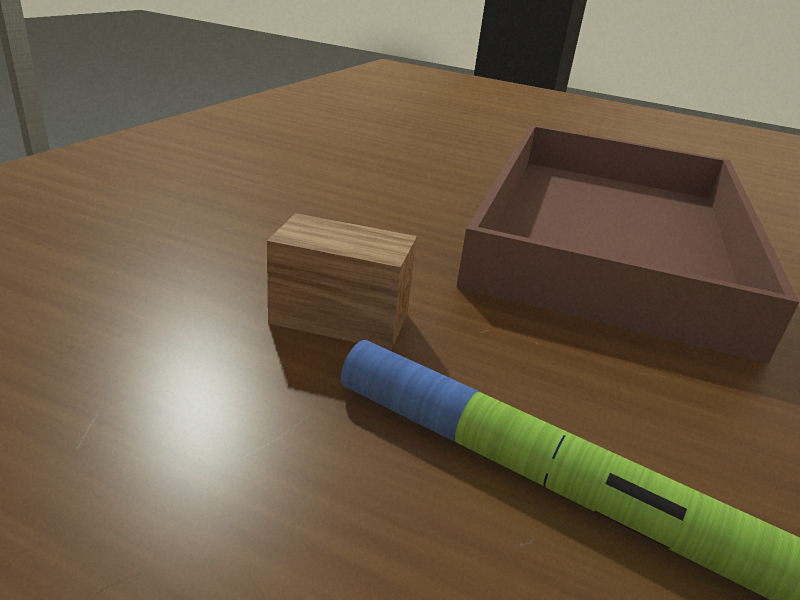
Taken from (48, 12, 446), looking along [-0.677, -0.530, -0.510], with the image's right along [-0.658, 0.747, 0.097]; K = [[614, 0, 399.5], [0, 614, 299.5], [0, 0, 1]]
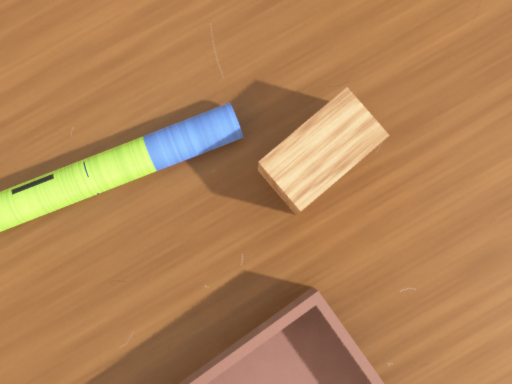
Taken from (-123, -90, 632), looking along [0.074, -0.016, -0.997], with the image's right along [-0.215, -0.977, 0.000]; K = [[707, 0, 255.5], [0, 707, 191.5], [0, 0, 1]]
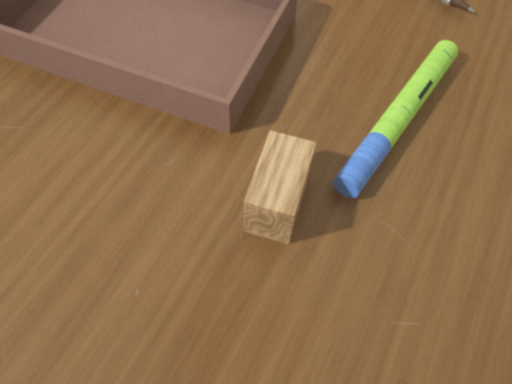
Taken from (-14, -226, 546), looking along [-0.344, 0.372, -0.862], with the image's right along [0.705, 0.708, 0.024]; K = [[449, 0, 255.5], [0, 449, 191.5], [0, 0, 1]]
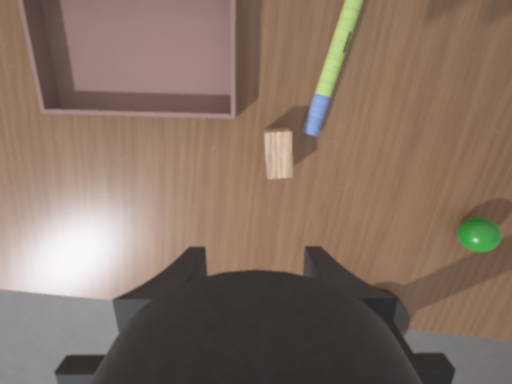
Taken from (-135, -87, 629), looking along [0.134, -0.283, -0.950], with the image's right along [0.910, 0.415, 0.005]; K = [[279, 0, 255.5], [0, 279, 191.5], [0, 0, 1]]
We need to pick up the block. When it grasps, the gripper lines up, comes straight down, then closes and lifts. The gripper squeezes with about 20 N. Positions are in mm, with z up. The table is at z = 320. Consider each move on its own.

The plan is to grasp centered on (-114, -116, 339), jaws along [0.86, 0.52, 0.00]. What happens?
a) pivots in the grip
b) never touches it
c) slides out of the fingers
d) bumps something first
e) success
d

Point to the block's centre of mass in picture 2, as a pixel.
(320, 154)

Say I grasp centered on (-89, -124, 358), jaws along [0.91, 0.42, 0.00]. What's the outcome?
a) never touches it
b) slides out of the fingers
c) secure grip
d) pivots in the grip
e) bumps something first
a

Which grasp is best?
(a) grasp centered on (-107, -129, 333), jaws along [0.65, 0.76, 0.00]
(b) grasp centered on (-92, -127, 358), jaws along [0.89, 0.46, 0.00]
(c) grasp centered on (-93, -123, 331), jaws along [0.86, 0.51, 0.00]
(c)
